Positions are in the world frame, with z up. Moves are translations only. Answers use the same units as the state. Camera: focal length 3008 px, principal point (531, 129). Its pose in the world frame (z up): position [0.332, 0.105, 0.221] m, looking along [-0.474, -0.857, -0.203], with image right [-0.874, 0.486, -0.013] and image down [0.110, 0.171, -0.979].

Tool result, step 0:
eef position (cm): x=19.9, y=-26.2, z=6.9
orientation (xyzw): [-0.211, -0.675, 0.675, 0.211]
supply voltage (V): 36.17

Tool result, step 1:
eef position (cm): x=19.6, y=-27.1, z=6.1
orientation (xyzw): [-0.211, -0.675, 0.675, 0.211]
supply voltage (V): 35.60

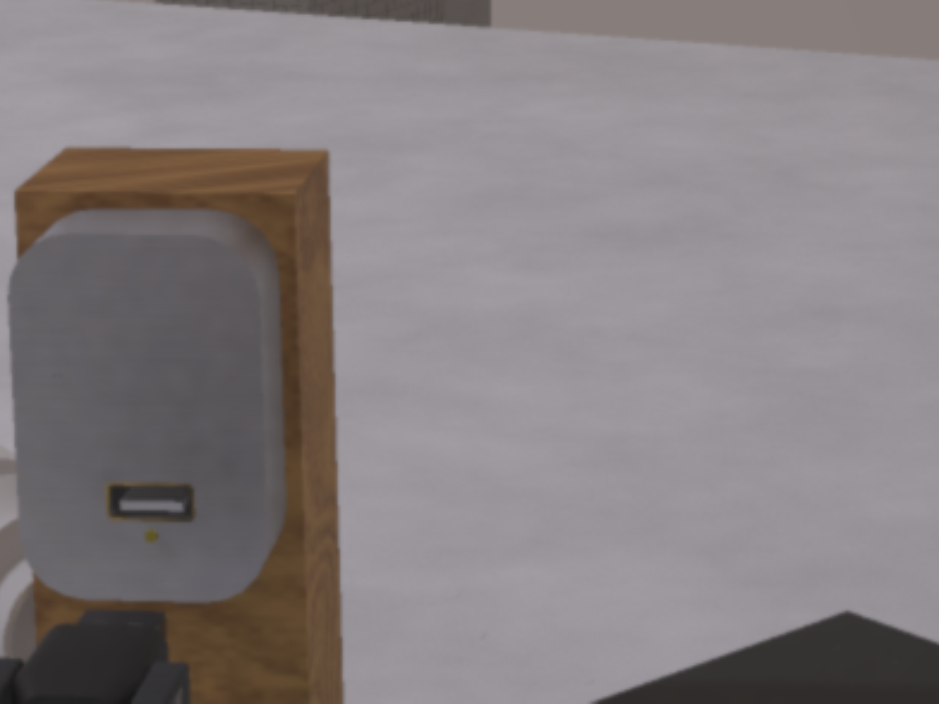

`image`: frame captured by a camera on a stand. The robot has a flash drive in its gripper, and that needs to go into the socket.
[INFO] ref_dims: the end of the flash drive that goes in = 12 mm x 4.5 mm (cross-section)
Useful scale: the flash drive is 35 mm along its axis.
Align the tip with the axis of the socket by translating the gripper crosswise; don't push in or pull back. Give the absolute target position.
x=19.6, y=-27.1, z=7.3
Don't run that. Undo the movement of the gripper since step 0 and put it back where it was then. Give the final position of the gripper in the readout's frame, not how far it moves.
x=19.9, y=-26.2, z=6.9
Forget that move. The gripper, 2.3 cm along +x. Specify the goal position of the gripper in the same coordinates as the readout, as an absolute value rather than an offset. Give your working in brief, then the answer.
Now at x=19.6, y=-27.1, z=6.1
Move by x=2.3, y=0.0, z=0.0
x: 19.6 + 2.3 = 21.9
y: -27.1 + 0.0 = -27.1
z: 6.1 + 0.0 = 6.1
=> x=21.9, y=-27.1, z=6.1
